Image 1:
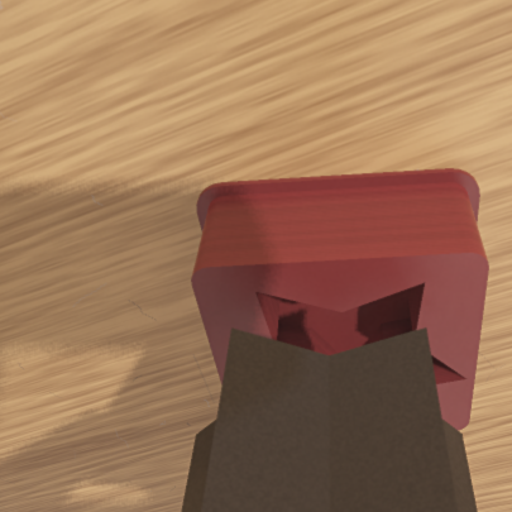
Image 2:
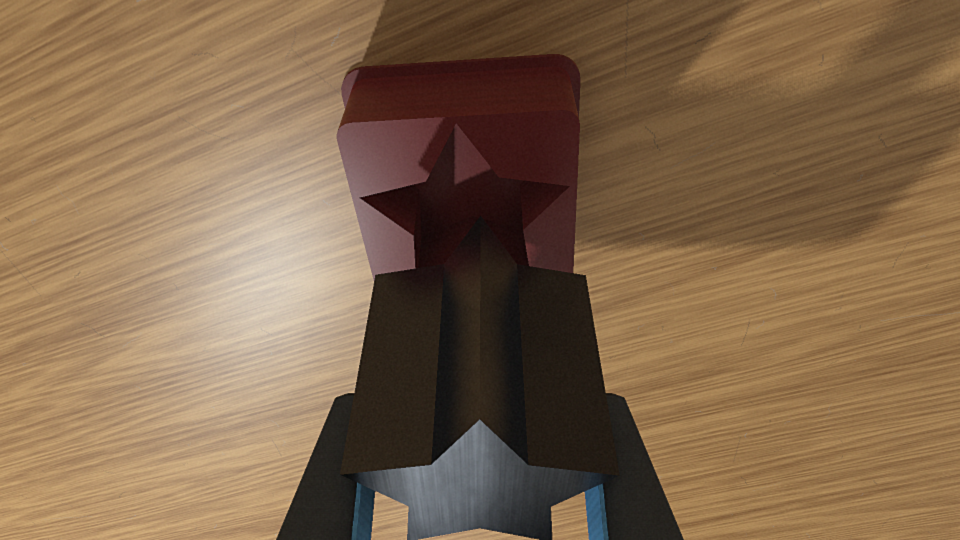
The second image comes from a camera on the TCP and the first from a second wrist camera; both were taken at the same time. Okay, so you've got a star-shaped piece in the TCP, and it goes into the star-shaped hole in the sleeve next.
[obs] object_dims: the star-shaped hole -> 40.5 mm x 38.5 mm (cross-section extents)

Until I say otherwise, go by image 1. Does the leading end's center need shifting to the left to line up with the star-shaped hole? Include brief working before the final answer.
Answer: Leading end at (329, 408), star-shaped hole at (346, 360)
Gap along the axis ≈ 14.2 mm
Pushed straight in, it lands at (328, 328)
Its miss has a component of 16.7 px to the left
Scale that way ≈ 6.23 px/mm
Offset = 16.7 / 6.23 = 2.7 mm
Answer: No
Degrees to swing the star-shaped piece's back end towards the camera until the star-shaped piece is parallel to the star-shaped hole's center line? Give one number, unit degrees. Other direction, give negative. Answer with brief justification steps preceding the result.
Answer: Leading end at (329, 408)
10 mm back along its center line: (329, 476)
If it were straight, that would be at (329, 477)
The difference has a component of 0.9 px nearer to the camera
At about 4.07 px/mm, that's 0.9 / 4.07 = 0.2 mm
Its back end leans asin(0.2 / 10) = 1° that way, so its leading end points further from the camera
Answer: -1
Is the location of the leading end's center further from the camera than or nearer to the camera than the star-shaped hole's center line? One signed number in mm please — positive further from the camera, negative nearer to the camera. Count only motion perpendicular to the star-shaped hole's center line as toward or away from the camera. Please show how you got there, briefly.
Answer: Image 1: leading end at (329, 408), star-shaped hole at (346, 360)
Image 2: leading end at (480, 298), star-shaped hole at (466, 219)
Let g be the gap along the axis, d the offset away from image 1's camera, and s the offset to the right in image 1
s ≈ -2.7 mm
In image 1 it looks 6.3 mm out along the axis: 0.79 g + 0.61 d + 0.01 s = 6.3
In image 2 it looks 14.9 mm out along the axis: 0.62 g - 0.78 d + 0.05 s = 14.9
Solving: g = 14.2 mm, d = -8.0 mm
Answer: -8.0
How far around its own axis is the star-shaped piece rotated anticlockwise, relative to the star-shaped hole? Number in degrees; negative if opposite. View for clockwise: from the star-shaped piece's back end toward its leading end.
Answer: -4
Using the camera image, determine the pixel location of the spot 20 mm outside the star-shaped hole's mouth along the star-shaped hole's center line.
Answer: (349, 477)
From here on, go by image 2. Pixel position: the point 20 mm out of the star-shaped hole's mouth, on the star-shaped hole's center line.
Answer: (464, 290)
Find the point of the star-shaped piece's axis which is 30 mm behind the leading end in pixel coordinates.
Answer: (479, 439)
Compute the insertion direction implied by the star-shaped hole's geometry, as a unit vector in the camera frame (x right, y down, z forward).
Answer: [0.01, -0.68, 0.73]
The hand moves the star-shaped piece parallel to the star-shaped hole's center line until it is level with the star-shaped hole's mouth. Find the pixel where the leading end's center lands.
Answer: (480, 249)
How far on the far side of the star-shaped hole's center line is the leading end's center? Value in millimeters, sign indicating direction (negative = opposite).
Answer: 7.8
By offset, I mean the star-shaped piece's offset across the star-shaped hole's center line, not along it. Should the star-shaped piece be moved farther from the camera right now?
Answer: No
